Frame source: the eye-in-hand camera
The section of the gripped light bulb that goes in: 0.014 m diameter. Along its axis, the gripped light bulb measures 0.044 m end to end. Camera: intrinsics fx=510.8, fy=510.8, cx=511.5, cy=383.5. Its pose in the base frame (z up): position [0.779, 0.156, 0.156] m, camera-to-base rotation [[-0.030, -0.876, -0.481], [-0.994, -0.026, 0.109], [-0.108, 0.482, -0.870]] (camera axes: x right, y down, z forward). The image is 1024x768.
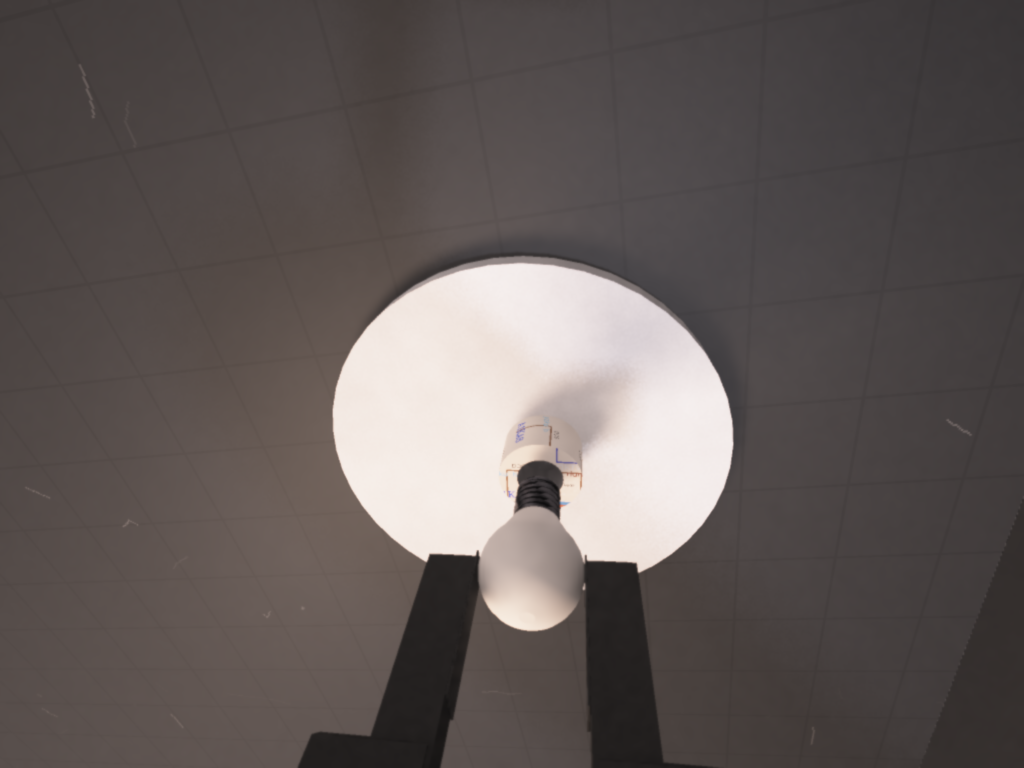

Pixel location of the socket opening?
(540, 479)
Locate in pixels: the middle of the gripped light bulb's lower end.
(538, 492)
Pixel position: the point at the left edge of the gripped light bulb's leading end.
(517, 490)
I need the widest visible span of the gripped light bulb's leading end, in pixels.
43 px
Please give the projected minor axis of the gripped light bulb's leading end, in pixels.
33 px
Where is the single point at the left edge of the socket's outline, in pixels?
(516, 476)
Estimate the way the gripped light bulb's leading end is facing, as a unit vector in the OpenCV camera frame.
[0.11, -0.48, 0.87]
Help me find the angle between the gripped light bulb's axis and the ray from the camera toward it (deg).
41.0°
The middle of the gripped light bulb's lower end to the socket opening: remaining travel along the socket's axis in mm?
8.1 mm
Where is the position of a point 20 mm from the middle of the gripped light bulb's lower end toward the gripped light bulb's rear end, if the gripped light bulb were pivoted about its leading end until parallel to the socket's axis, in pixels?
(534, 540)
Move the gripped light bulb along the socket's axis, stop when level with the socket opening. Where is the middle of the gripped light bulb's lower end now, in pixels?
(540, 475)
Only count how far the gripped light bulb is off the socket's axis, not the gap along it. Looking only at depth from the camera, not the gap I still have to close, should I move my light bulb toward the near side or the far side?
Toward the far side.
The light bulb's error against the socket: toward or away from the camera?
Toward
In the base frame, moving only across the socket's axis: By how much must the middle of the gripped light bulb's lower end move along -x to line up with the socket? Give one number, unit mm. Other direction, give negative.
+1.3
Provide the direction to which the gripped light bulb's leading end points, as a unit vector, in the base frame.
[0.00, 0.00, -1.00]
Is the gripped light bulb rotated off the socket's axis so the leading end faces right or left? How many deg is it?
0.0°
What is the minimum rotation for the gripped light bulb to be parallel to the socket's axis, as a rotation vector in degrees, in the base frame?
[0, 0, 0]
